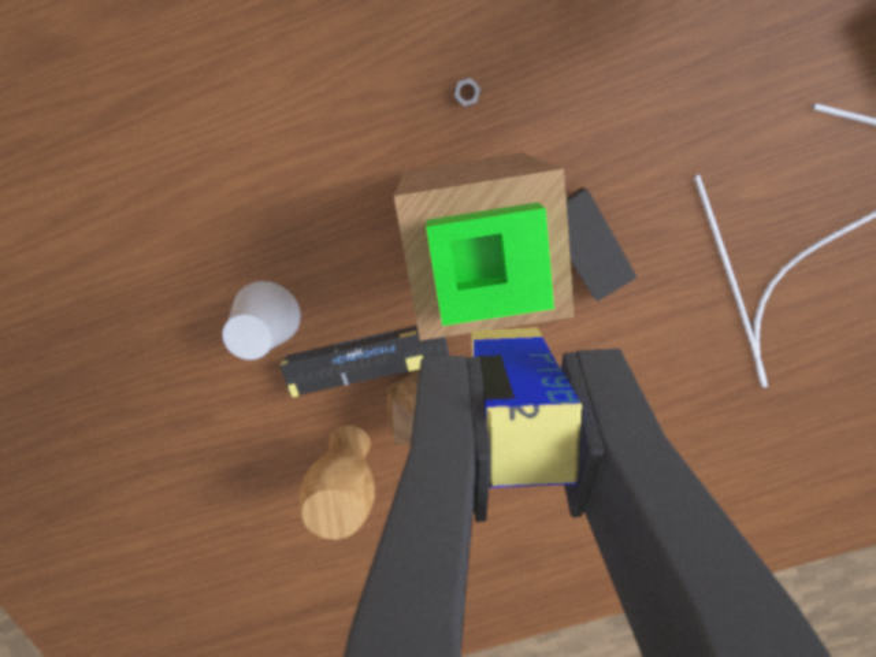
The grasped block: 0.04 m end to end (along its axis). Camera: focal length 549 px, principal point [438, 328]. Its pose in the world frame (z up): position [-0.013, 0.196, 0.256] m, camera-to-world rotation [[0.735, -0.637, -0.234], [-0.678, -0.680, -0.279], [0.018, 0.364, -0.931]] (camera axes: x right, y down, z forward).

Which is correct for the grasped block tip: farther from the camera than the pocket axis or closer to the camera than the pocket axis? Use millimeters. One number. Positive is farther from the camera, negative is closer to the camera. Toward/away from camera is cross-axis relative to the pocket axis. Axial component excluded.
10.9
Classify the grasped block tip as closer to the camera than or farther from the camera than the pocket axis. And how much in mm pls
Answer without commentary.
Farther, 10.9 mm
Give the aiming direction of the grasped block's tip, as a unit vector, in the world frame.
[-0.03, -0.04, -1.00]
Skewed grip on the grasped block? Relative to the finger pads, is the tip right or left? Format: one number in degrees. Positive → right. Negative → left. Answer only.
1
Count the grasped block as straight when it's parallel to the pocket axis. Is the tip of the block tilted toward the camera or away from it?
away
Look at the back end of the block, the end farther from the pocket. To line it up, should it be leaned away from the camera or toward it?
Away
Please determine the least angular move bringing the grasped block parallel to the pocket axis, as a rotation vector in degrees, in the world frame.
[3, -2, 0]
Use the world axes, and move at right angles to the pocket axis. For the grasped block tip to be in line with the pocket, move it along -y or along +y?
+y
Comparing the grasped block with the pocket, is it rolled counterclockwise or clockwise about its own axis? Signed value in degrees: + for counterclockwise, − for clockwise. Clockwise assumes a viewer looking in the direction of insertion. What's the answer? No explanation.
-6
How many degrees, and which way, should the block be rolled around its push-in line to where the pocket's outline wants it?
6° counterclockwise.
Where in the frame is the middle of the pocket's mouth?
[479, 262]
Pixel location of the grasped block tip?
[504, 358]
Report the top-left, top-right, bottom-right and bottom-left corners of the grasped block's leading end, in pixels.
[474, 332], [534, 329], [533, 384], [475, 387]
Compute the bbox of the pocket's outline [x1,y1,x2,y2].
[450, 232, 508, 291]
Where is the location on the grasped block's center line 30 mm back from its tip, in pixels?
[524, 420]
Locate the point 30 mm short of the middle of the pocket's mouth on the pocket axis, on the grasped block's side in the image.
[489, 292]
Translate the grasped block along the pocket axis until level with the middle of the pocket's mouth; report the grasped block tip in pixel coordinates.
[484, 296]
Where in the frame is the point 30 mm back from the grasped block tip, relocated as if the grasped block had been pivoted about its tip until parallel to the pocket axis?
[525, 427]
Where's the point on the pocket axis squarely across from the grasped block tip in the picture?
[497, 315]
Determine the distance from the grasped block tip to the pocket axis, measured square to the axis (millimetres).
11.0 mm
